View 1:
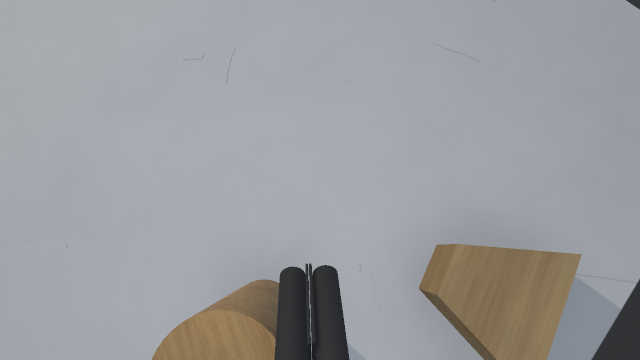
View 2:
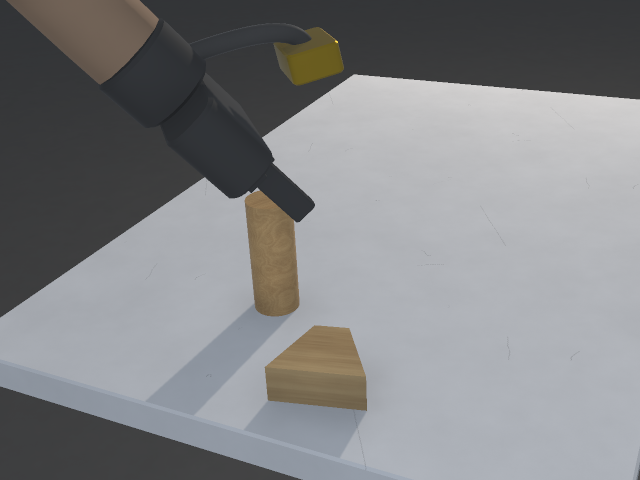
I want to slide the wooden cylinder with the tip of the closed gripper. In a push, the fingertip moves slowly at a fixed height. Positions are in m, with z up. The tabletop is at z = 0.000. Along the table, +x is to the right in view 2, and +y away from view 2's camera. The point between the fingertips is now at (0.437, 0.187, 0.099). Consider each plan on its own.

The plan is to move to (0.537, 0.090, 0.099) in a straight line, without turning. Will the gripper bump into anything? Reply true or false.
false

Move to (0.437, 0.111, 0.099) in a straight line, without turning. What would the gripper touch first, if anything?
Nothing

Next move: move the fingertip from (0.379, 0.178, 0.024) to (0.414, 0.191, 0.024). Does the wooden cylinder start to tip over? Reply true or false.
false

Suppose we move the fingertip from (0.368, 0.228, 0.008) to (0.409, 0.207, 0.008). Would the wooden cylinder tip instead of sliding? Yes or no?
No
